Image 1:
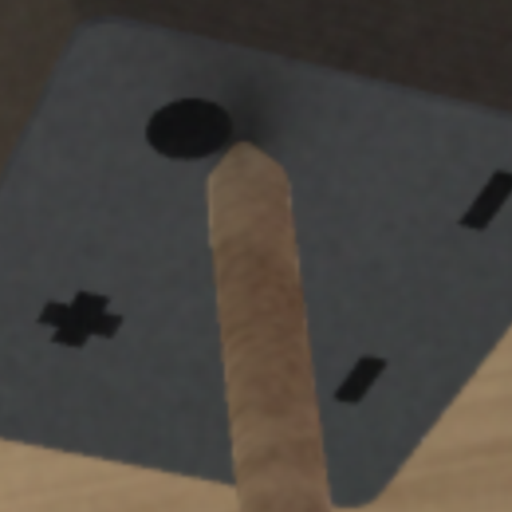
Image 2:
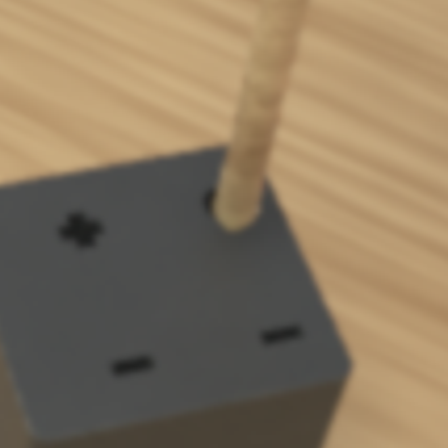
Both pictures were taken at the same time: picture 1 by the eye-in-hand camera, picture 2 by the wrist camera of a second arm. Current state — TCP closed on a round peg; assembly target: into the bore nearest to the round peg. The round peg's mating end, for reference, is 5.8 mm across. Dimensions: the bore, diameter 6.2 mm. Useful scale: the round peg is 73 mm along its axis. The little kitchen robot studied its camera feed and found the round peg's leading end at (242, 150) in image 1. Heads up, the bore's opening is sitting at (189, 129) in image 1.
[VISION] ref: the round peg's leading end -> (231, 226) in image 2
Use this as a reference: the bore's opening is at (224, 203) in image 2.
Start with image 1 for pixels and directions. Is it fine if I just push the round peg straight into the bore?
No. Shift the round peg 3.6 mm left and 2.5 mm towards the camera. Then slide it straight in.
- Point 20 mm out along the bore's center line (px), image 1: (210, 343)
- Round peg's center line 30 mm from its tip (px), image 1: (281, 484)
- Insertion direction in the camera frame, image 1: [0.01, -0.77, 0.64]
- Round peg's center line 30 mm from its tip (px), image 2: (267, 74)
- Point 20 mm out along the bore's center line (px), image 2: (247, 105)
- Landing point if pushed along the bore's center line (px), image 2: (231, 227)
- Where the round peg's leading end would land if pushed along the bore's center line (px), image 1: (242, 148)
